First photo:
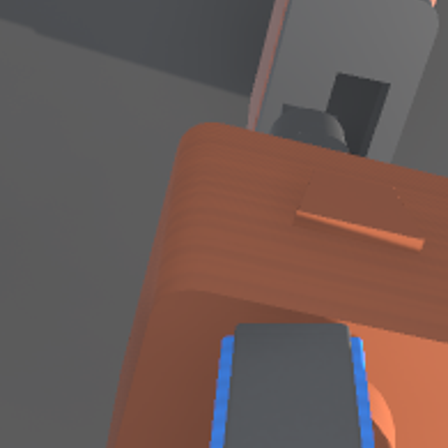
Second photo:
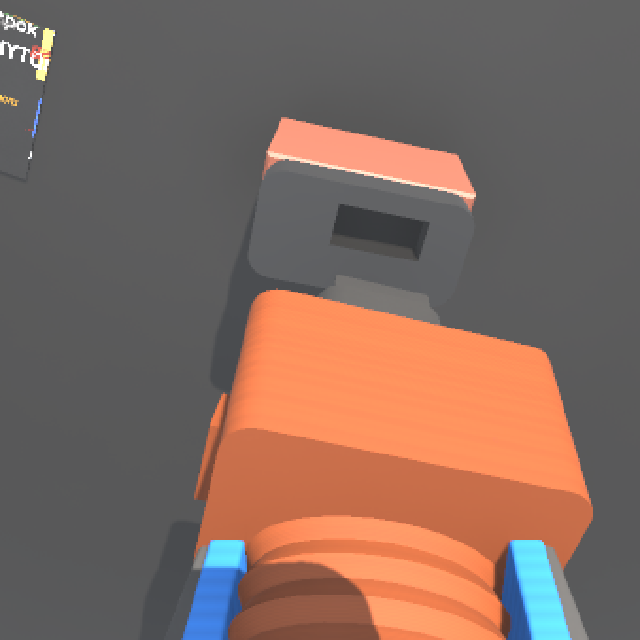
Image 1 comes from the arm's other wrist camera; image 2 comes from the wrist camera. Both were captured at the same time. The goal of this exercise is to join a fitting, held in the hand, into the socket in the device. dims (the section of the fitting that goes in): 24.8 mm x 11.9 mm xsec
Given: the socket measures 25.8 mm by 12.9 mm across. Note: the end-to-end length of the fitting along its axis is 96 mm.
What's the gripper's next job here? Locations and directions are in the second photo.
Turn the fitting 2° counterclockwise, as seen from its rear end. Move the fitting 1.9 mm right and 13.1 mm towards the camera. Then guide it straight in.
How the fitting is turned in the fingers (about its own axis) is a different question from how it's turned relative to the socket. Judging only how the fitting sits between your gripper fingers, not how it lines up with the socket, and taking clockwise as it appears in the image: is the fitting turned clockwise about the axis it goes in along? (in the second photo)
Yes
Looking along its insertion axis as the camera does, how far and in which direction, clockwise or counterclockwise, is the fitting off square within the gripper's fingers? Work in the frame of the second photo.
It's 15° clockwise off square in the fingers.
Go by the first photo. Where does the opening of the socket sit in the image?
[349, 124]
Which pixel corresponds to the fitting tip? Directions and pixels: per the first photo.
[294, 155]
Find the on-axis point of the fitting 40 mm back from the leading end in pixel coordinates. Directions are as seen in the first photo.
[295, 292]
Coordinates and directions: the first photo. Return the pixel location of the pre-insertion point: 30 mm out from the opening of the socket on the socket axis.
[360, 207]
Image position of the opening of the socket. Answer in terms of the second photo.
[379, 233]
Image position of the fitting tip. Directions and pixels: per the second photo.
[376, 302]
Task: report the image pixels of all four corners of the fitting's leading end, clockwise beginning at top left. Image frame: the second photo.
[338, 274], [425, 294], [413, 329], [328, 310]
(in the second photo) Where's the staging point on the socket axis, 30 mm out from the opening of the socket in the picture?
[383, 292]
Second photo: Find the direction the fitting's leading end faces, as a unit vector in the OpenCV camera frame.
[0.00, -0.37, 0.93]
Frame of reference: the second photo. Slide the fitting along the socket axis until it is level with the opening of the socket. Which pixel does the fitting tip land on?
[375, 274]
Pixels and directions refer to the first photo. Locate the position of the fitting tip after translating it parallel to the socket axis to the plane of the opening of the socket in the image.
[294, 119]
